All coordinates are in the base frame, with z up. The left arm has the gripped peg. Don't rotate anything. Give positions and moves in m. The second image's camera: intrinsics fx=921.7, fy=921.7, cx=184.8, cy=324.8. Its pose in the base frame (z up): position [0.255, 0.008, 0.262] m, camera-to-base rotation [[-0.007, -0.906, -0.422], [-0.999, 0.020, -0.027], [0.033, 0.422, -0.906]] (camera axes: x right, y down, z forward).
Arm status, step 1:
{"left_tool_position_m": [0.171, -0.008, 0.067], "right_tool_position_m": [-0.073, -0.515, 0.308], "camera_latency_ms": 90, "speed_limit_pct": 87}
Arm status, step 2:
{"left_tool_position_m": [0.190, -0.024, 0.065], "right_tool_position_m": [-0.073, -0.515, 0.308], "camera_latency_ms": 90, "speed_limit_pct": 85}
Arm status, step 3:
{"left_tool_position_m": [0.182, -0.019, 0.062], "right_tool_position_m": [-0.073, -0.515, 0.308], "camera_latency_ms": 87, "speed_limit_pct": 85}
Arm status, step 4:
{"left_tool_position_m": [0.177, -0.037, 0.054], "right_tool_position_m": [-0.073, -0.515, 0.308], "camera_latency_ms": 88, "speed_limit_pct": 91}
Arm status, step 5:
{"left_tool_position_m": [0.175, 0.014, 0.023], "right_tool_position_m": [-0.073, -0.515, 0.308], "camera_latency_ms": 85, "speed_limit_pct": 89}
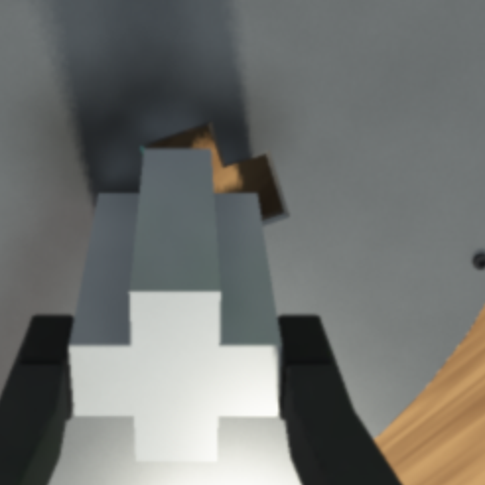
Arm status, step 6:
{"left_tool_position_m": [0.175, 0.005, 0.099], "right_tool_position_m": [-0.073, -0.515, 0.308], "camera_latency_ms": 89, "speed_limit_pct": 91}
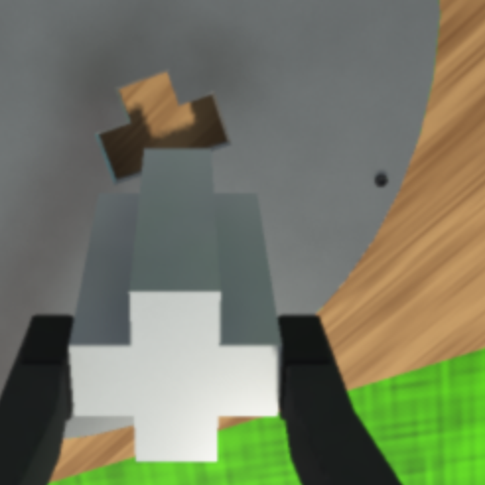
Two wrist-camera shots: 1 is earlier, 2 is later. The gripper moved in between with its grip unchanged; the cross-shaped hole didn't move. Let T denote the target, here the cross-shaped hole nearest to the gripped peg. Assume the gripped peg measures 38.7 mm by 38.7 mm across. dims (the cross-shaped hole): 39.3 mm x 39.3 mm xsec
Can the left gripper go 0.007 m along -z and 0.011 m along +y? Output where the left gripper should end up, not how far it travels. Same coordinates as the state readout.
[0.175, 0.016, 0.092]
